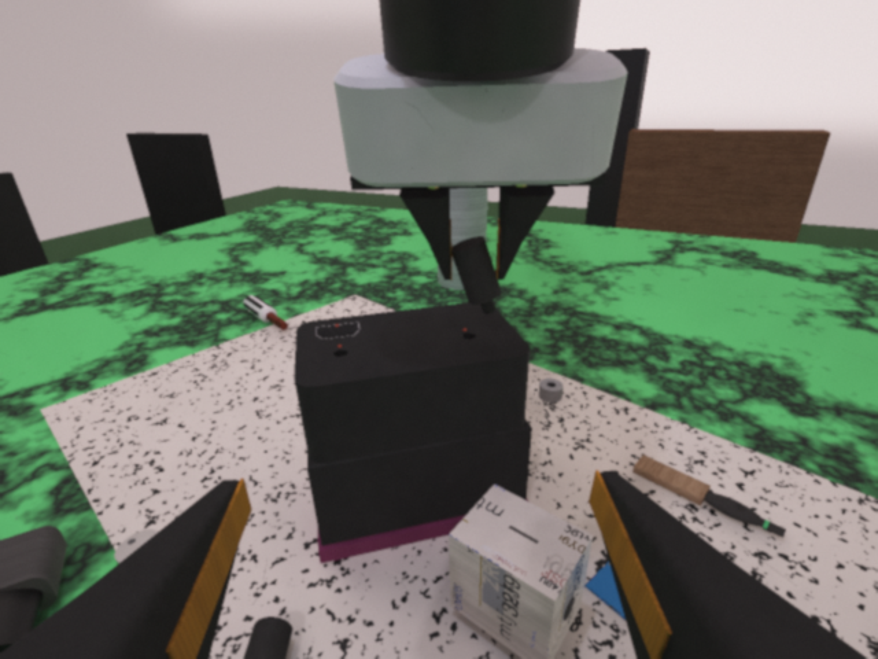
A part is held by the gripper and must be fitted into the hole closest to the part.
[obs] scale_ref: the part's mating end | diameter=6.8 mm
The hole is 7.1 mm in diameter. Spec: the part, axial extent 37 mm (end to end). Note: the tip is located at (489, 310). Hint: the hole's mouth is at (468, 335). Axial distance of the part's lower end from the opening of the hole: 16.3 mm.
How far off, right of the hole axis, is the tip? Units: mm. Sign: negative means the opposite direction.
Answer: 10.8
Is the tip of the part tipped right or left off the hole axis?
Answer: Right
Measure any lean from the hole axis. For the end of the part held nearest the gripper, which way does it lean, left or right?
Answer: left
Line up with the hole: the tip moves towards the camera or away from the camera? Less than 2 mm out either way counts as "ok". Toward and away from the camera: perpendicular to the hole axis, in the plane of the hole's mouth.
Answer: Away
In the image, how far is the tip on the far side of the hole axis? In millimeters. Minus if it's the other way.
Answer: -4.0
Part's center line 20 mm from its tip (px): (477, 275)
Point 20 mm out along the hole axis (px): (468, 300)
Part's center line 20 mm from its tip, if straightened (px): (491, 273)
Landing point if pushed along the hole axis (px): (489, 339)
